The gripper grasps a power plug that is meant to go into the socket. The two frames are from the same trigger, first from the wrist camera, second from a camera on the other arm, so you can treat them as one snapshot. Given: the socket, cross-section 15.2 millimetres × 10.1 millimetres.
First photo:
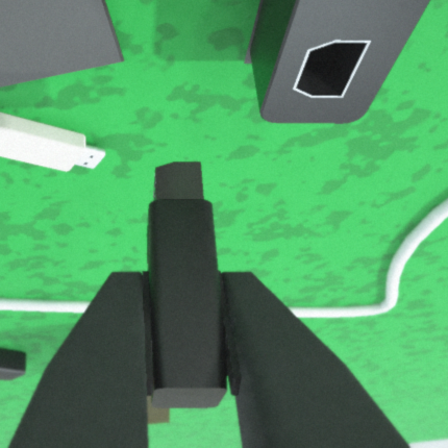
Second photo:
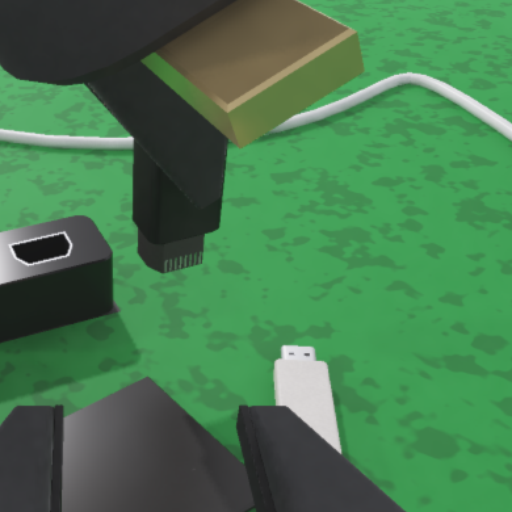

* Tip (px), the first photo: (175, 179)
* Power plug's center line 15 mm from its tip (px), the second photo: (176, 205)
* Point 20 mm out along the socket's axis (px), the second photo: (37, 185)
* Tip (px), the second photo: (173, 258)
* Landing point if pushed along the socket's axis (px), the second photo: (172, 289)
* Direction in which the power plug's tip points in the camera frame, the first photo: [0.00, -0.84, 0.55]
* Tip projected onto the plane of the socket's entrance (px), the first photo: (173, 143)
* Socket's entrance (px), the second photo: (42, 249)
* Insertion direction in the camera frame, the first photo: [0.00, -0.83, 0.56]
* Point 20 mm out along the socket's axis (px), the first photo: (350, 153)
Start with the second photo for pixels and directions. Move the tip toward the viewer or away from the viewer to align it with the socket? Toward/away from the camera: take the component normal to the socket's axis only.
Away
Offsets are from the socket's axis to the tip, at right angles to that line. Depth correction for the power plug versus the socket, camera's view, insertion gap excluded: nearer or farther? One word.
farther
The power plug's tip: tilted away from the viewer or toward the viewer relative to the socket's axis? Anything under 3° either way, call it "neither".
neither
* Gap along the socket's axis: 9.7 mm
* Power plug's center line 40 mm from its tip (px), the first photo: (185, 363)
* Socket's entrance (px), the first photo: (328, 70)
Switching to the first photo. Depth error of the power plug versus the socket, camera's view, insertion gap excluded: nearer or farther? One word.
farther
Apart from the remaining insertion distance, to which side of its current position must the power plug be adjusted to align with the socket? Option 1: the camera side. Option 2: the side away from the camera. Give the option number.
1
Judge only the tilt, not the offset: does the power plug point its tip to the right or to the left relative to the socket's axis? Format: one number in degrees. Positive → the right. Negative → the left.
0
